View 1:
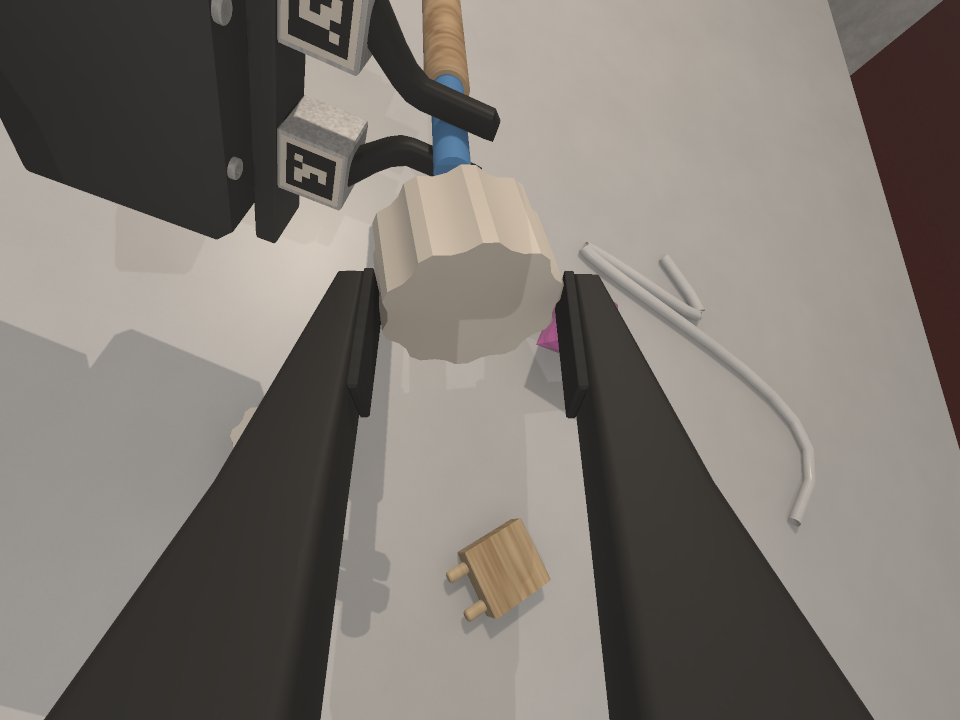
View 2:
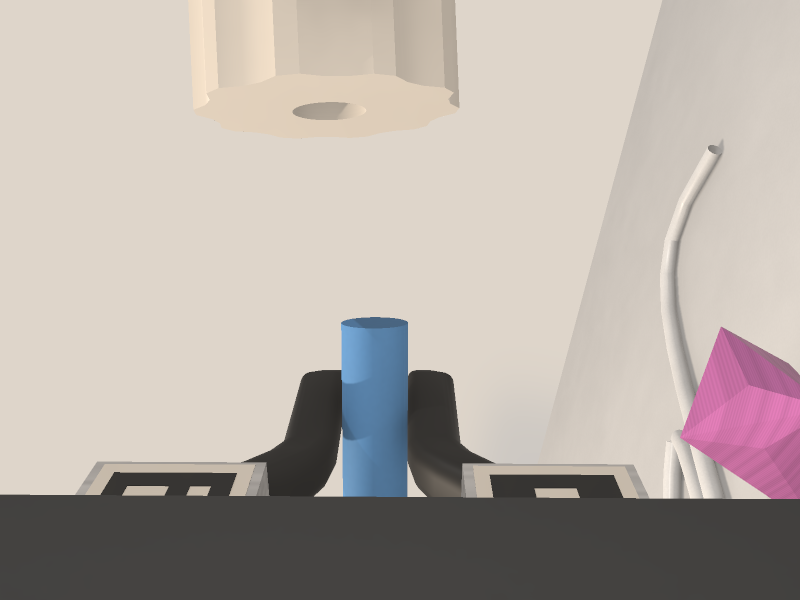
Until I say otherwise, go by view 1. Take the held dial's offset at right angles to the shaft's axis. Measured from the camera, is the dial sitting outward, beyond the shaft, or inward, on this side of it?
Inward

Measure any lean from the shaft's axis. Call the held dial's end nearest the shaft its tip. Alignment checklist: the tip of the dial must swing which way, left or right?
right

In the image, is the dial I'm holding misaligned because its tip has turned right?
No
